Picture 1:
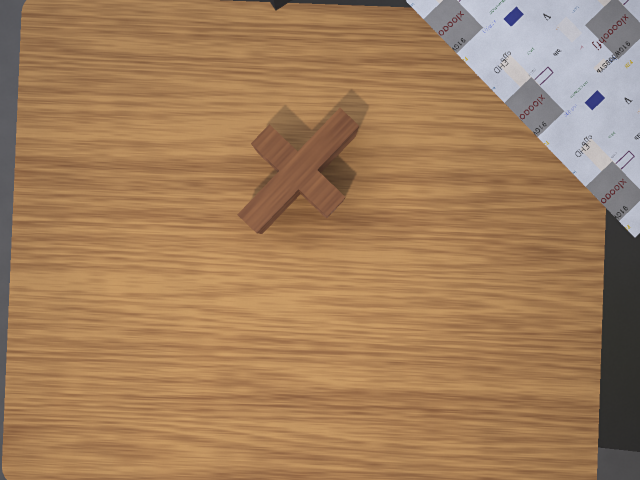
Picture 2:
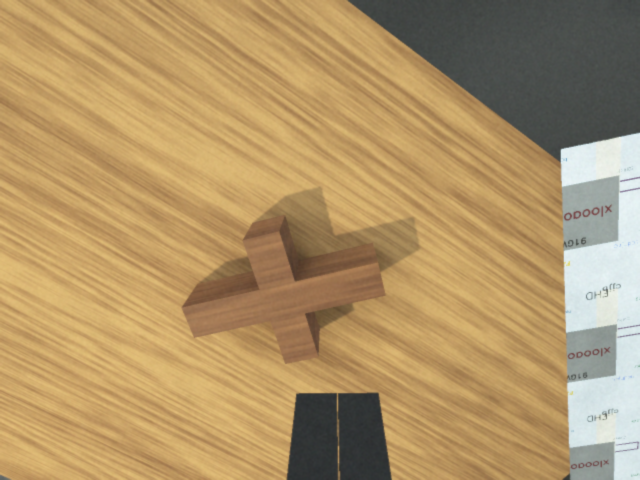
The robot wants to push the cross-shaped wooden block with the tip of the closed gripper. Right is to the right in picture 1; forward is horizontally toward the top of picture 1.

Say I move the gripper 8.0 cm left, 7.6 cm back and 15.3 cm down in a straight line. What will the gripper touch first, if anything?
Nothing
